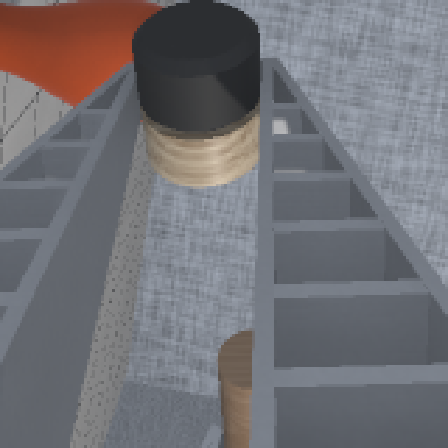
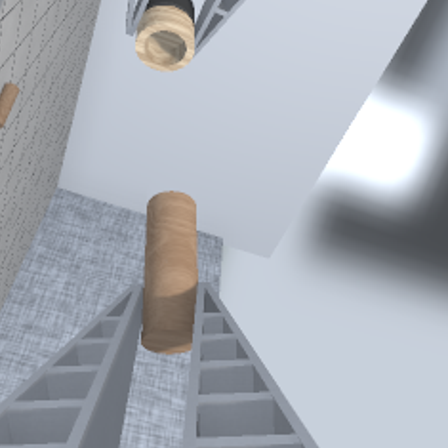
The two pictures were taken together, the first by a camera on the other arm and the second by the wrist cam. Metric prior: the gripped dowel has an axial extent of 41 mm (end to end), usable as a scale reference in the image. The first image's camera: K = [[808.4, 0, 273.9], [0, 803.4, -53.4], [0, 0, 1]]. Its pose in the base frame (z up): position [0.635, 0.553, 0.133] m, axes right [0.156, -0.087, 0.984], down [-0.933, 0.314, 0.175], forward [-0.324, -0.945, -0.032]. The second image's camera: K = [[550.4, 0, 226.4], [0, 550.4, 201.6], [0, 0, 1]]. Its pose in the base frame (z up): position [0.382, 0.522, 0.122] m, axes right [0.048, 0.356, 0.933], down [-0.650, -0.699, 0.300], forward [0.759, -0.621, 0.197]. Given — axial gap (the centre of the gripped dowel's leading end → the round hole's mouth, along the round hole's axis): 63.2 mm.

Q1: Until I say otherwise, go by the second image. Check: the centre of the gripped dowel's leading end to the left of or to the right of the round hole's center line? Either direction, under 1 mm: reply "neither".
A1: Right

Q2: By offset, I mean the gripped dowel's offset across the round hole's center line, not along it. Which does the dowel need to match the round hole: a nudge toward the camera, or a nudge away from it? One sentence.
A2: It needs a nudge toward the camera.

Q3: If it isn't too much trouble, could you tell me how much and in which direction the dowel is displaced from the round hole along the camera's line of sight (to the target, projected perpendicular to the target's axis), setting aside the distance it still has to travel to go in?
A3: 4.3 mm away from the camera

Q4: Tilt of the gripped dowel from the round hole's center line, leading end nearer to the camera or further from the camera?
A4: Further

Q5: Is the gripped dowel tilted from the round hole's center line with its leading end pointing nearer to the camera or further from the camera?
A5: Further
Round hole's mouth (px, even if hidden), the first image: (206, 143)
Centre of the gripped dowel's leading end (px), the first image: (249, 358)
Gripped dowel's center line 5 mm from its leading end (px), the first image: (250, 373)
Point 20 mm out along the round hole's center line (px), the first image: (213, 225)
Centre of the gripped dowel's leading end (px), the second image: (171, 206)
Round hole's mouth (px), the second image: (165, 48)
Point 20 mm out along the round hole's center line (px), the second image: (163, 88)
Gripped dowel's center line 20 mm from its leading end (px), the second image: (171, 267)
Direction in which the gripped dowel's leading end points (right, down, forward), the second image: [-0.05, -0.78, 0.62]
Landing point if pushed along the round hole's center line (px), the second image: (174, 59)
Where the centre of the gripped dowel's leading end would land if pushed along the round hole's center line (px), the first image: (233, 131)
